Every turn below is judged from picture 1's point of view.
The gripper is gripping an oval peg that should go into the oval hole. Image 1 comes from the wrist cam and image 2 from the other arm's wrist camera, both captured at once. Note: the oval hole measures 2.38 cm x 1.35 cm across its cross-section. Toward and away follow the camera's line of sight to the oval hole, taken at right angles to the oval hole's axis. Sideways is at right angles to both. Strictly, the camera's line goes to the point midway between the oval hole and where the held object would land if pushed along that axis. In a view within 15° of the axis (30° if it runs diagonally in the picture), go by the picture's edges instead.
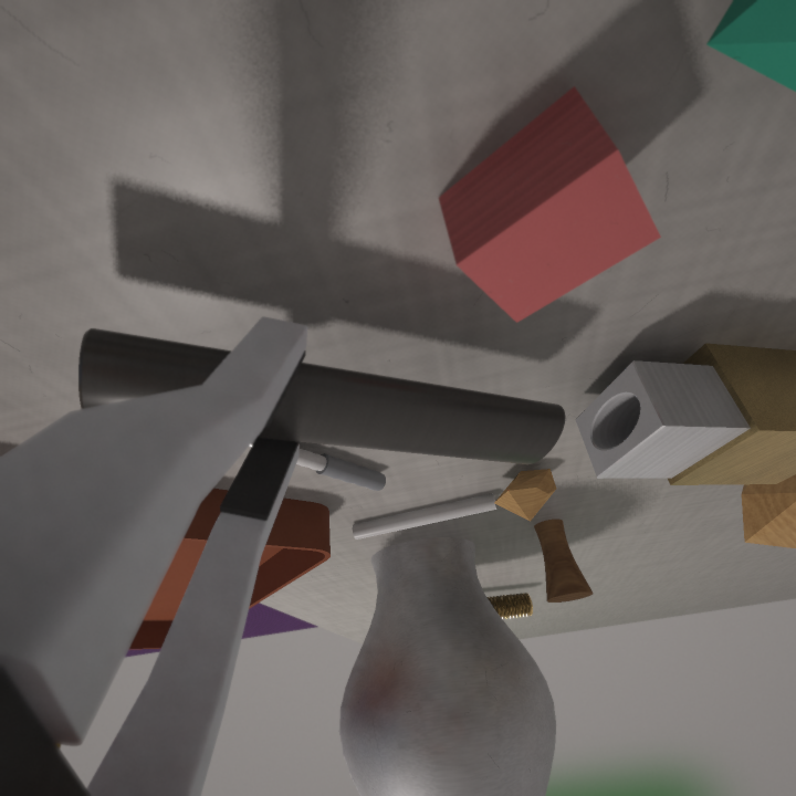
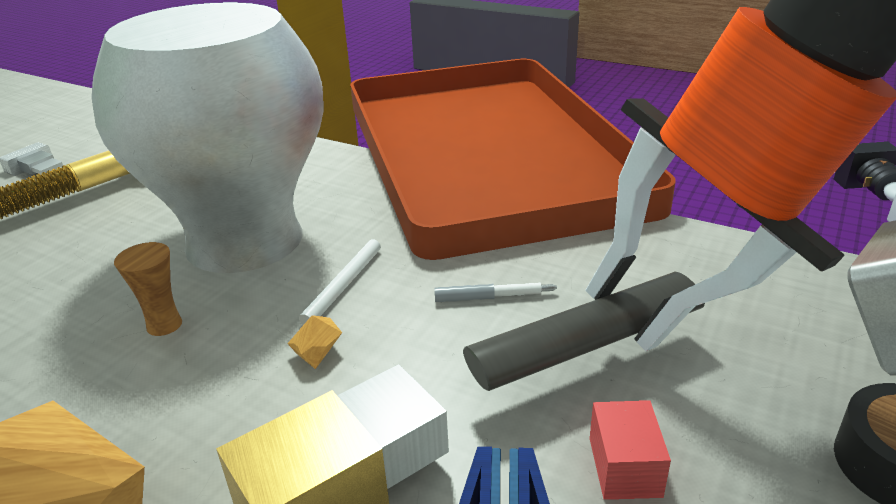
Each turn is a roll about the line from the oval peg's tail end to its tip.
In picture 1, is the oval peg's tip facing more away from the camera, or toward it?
away
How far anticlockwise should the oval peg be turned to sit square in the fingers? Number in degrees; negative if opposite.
10.8
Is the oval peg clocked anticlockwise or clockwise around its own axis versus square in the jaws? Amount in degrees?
10.8° clockwise
